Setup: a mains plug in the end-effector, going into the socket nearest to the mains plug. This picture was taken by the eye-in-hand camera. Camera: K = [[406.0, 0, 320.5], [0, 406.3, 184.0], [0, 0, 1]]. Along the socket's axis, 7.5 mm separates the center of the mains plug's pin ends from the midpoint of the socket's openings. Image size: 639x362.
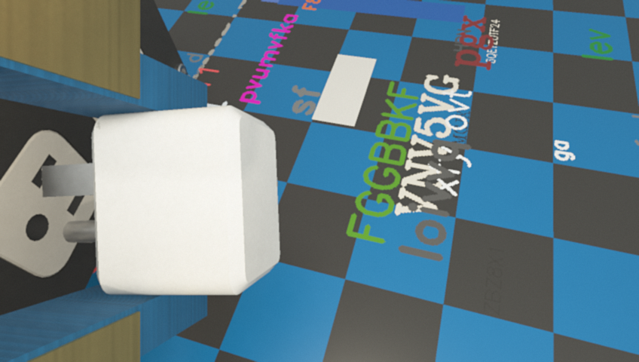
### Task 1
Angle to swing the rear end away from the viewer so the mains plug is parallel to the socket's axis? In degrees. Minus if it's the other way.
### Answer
+1
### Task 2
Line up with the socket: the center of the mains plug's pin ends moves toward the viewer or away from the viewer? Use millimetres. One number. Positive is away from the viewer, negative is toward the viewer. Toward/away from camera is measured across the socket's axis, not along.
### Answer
+4
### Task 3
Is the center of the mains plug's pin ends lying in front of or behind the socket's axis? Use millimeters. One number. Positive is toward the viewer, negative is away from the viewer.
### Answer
+4
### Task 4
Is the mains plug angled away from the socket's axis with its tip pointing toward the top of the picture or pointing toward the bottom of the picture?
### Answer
Down
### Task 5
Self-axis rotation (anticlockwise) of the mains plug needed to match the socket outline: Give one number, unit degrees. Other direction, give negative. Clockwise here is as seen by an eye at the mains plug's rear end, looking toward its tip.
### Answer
-33
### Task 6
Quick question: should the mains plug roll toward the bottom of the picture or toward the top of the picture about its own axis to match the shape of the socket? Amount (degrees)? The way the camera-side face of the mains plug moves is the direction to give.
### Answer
Up, 33 deg
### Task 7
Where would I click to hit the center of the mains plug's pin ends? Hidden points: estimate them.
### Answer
(68, 205)
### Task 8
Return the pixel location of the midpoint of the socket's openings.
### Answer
(50, 204)
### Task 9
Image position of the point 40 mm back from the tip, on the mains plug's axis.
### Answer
(241, 198)
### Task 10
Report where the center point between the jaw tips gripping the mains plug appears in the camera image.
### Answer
(174, 199)
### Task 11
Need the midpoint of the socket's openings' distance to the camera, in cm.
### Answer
11.3 cm
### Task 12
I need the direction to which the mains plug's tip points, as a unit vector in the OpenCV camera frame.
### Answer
[-0.99, 0.04, 0.16]
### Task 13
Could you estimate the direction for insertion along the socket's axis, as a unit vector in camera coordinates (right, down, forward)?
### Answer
[-0.98, -0.08, 0.16]
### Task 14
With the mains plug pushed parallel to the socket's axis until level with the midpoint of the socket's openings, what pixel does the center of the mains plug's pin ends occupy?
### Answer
(38, 202)
